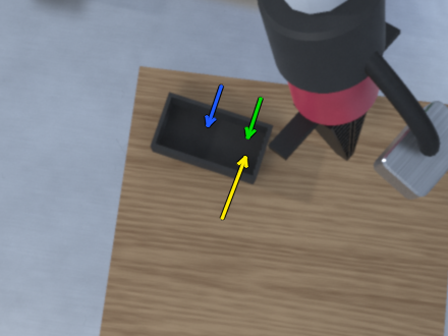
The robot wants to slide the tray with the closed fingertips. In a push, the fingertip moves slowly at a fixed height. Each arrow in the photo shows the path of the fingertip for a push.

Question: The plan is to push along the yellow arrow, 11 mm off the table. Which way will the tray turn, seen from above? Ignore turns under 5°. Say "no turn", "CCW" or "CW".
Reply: CCW
